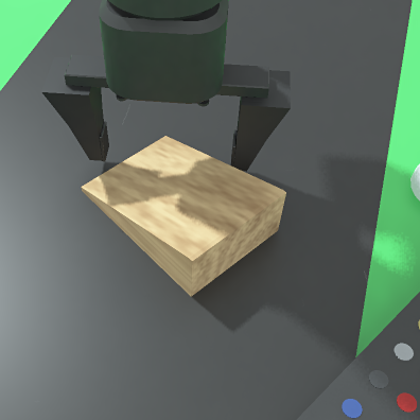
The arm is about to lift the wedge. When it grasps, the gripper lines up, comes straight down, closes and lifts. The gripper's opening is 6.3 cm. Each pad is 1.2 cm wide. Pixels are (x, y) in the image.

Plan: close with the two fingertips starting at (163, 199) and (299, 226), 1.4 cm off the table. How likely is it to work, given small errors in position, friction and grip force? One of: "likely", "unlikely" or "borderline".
unlikely
